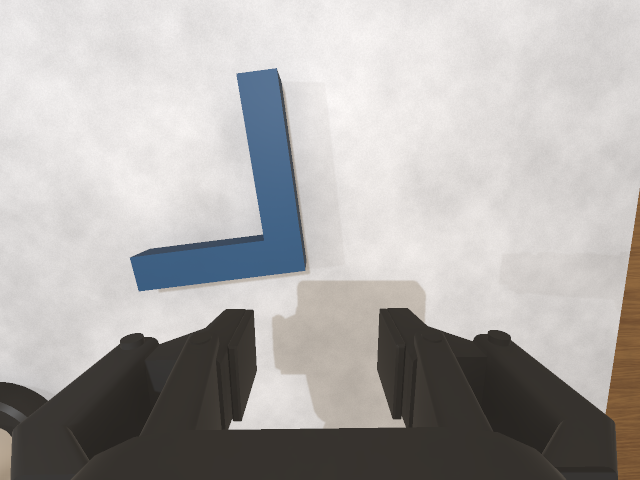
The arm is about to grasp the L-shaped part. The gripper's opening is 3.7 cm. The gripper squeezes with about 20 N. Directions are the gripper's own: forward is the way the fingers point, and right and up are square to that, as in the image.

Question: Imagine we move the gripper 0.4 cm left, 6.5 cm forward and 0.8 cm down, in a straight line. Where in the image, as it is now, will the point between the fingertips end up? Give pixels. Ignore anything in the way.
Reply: [308, 286]

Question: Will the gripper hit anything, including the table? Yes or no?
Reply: No
